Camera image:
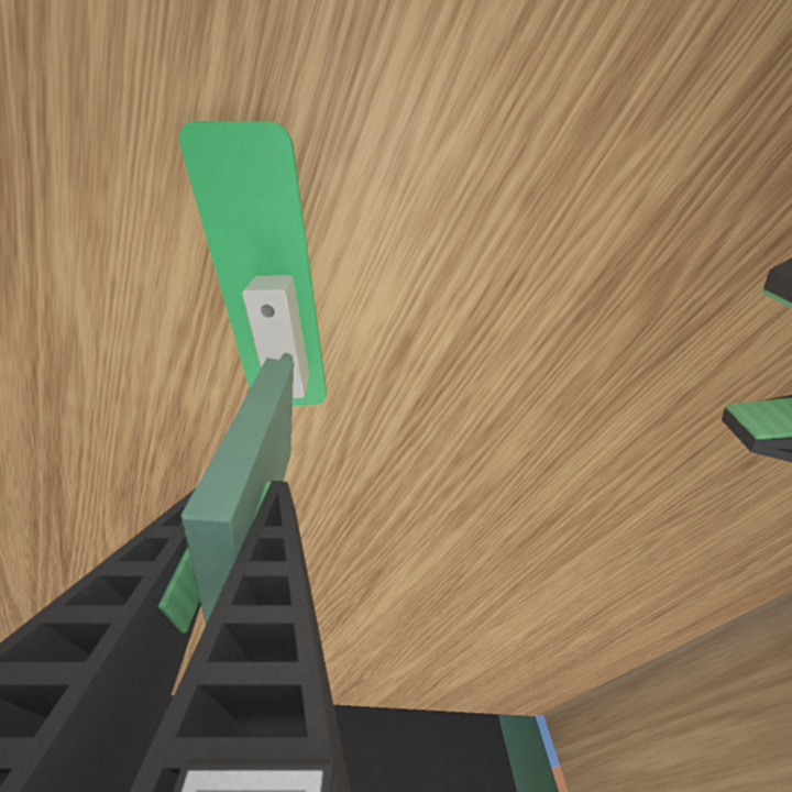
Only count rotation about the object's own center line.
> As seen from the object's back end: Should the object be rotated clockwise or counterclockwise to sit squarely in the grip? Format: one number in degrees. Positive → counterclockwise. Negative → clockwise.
11
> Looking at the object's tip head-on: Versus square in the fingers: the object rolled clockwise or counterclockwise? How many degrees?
11 degrees counterclockwise
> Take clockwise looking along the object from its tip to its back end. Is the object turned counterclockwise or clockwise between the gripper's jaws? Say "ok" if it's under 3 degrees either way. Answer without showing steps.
counterclockwise
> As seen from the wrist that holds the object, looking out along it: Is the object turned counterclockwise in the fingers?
no
